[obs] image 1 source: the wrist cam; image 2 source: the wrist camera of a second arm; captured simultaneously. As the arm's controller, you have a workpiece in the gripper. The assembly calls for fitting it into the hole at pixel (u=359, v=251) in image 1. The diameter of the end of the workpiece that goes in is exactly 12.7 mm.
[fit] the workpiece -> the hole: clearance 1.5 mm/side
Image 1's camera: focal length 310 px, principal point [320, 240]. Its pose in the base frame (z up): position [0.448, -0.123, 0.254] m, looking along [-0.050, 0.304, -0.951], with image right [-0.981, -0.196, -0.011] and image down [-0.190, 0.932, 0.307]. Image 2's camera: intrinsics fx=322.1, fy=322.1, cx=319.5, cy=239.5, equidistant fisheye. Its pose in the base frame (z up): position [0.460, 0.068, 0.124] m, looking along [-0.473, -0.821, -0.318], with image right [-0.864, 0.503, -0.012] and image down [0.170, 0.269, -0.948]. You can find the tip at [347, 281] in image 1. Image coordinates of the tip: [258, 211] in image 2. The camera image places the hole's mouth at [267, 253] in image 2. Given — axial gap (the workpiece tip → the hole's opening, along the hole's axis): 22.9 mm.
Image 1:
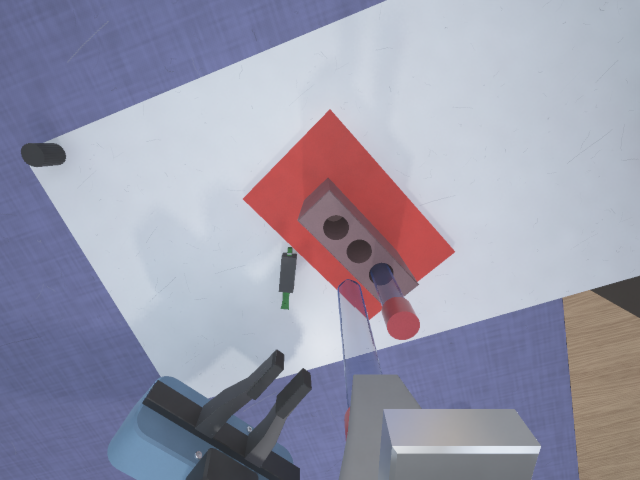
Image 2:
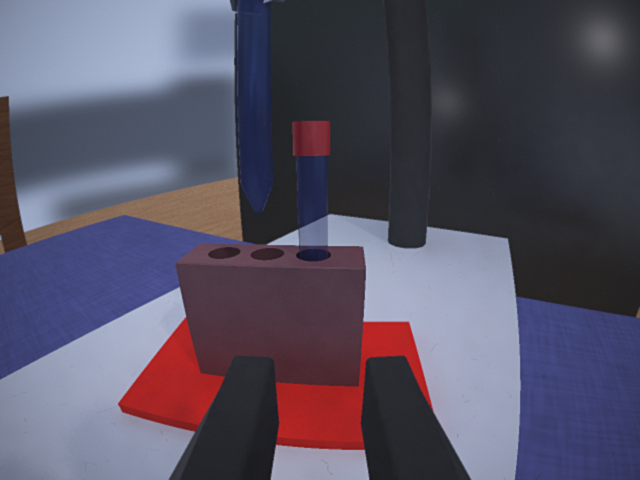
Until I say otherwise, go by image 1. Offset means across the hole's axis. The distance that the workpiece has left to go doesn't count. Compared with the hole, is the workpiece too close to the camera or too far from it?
Too far
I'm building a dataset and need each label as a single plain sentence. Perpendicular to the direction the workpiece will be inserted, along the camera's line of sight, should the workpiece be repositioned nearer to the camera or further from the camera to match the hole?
It should be repositioned nearer to the camera.
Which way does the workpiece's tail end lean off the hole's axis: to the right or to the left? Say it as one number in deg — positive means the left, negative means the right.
0
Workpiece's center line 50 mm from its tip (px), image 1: [356, 334]
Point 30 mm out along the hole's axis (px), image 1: [365, 270]
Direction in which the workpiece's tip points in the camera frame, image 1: [0.01, -0.31, 0.95]
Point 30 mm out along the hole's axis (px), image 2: [263, 188]
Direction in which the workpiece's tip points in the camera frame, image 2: [0.01, 0.95, 0.32]
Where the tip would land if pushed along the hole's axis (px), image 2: [262, 264]
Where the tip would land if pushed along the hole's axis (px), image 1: [345, 265]
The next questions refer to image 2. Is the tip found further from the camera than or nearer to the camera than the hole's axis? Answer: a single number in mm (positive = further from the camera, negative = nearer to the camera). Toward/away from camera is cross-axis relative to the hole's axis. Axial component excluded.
-12.6
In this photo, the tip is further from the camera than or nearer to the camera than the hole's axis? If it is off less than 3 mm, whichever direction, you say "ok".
Nearer
